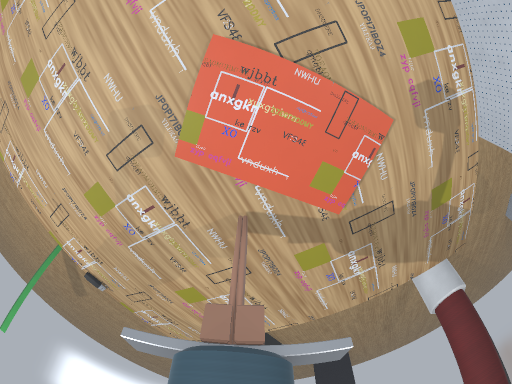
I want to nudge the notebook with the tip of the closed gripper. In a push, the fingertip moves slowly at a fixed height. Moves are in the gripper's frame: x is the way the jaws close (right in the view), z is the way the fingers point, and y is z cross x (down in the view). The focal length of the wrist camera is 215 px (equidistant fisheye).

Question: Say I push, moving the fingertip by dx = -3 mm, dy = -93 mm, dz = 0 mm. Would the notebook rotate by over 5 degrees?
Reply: Yes.

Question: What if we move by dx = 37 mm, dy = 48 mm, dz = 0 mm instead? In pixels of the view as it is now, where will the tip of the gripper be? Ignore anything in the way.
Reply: (283, 265)

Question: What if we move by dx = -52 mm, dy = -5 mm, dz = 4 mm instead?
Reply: (181, 217)

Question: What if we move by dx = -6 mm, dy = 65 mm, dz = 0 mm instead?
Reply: (239, 276)

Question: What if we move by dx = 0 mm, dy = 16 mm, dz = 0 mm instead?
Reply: (243, 240)
